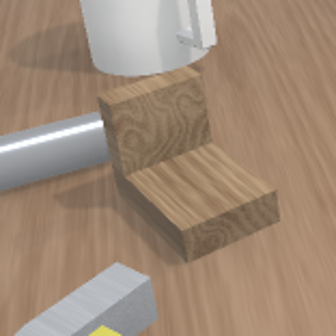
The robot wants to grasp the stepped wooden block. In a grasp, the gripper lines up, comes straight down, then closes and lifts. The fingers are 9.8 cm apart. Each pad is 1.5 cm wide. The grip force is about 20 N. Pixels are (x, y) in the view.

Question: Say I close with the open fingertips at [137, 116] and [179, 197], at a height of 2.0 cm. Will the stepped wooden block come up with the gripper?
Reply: Yes.
